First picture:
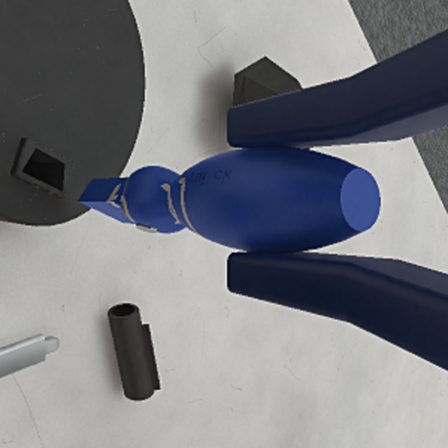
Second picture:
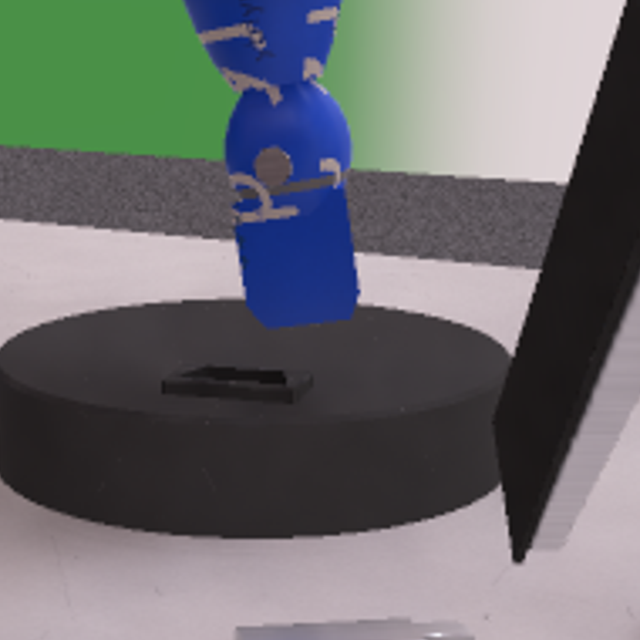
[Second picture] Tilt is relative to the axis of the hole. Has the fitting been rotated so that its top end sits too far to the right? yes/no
no

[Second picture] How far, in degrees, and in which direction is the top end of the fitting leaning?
10° to the left

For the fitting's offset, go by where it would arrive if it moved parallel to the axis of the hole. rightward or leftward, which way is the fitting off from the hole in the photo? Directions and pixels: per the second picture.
rightward

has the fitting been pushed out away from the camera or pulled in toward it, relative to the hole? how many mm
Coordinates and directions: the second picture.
pulled in toward the camera, 7.3 mm

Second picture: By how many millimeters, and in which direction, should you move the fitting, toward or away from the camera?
7.3 mm away from the camera

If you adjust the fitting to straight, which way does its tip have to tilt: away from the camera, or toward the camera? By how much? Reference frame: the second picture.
Away from the camera, 4 degrees
